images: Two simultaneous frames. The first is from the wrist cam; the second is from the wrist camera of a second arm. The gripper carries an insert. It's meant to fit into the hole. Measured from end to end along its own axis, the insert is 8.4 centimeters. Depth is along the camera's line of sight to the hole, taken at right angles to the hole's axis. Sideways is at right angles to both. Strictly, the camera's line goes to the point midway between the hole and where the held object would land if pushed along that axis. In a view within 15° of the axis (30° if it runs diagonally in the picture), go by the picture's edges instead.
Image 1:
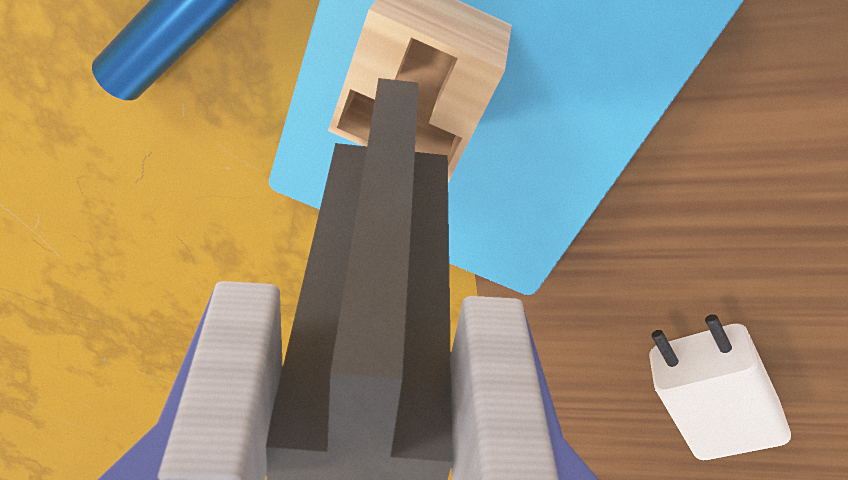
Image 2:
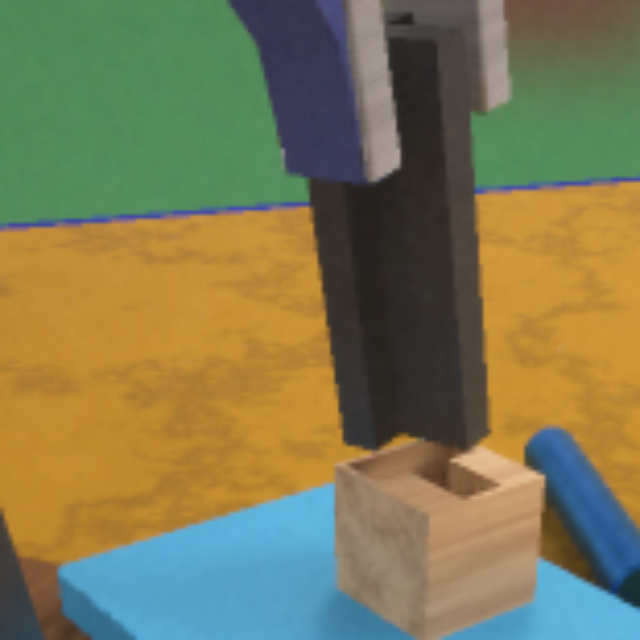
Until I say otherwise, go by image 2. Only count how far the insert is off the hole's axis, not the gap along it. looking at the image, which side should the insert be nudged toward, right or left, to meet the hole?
right
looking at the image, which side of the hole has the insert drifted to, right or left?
left
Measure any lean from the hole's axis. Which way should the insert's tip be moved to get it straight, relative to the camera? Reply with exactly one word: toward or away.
toward
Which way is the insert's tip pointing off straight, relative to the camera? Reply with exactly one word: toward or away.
away
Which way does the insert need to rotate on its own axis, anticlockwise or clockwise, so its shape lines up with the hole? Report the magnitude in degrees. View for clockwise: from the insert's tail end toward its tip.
clockwise, 15°
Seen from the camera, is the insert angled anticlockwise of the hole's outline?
Yes
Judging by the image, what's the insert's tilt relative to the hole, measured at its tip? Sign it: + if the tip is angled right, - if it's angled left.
6°
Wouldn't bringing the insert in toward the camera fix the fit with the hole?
Yes
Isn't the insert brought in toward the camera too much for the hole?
No
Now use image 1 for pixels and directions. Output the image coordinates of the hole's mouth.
x=411, y=102
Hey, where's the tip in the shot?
x=393, y=132
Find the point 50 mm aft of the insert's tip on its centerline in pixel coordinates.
x=378, y=274
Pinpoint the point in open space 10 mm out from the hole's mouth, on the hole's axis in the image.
x=404, y=120
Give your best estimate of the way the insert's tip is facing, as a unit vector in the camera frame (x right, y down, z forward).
[0.02, -0.64, 0.76]
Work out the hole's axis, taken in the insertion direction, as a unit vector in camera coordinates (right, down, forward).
[0.16, -0.60, 0.79]
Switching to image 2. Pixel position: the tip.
x=428, y=430
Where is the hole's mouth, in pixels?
x=438, y=470
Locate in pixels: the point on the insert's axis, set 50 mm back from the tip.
x=407, y=209
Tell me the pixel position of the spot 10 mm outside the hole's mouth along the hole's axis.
x=440, y=428
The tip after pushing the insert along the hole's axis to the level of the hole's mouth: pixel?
x=427, y=461
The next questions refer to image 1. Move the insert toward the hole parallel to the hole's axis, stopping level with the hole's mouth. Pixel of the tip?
x=399, y=118
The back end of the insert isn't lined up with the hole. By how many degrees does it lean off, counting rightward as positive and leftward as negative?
+9°
